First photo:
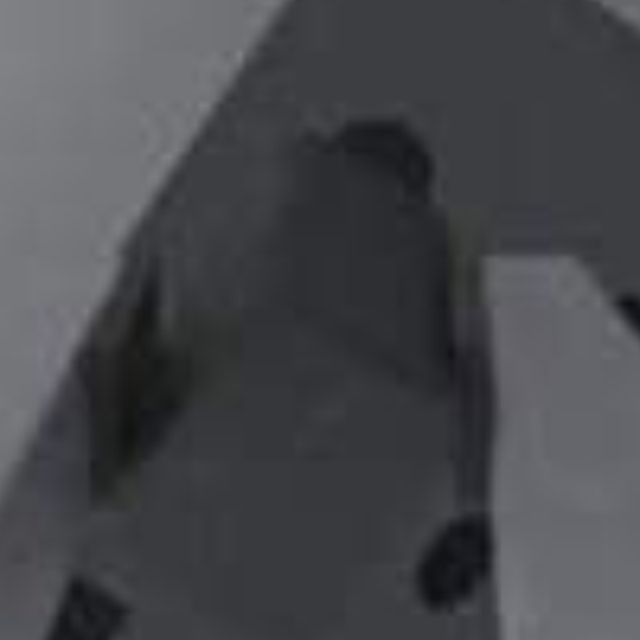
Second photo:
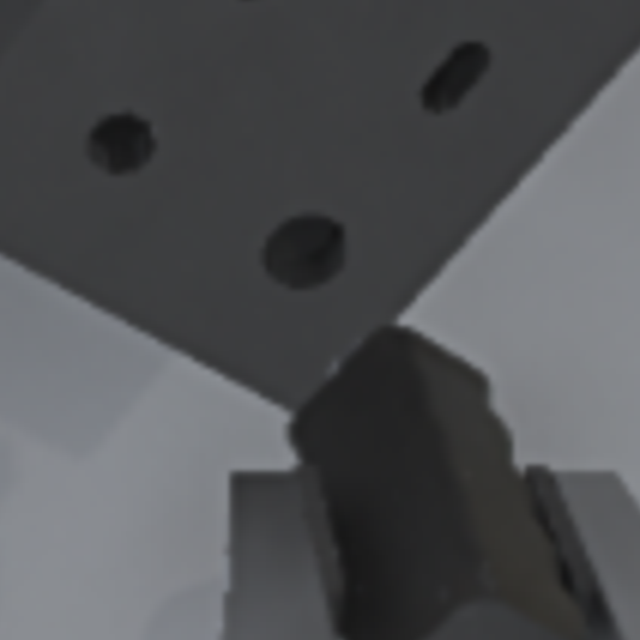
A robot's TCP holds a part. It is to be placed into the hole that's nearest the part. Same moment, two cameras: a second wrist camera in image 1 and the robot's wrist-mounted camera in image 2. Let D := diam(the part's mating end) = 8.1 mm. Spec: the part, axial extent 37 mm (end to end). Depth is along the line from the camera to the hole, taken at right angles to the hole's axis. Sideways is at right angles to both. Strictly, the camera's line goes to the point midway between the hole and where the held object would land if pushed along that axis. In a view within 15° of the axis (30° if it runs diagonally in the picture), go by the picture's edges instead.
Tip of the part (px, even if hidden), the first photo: (322, 248)
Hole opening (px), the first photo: (377, 172)
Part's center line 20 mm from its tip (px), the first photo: (303, 356)
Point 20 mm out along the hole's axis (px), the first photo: (347, 252)
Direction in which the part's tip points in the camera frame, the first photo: [-0.01, -0.17, 0.99]
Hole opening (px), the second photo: (306, 252)
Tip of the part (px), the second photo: (375, 372)
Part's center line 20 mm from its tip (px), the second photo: (423, 526)
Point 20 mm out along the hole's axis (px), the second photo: (358, 375)
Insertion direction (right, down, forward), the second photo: [-0.07, -0.46, 0.89]
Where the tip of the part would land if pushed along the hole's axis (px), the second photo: (323, 252)
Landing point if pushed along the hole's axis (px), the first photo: (355, 170)
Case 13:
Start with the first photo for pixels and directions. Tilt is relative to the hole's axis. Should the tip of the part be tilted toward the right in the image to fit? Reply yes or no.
yes
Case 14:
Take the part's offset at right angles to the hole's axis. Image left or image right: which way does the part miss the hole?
Image left
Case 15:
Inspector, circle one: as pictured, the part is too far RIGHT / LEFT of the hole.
Left
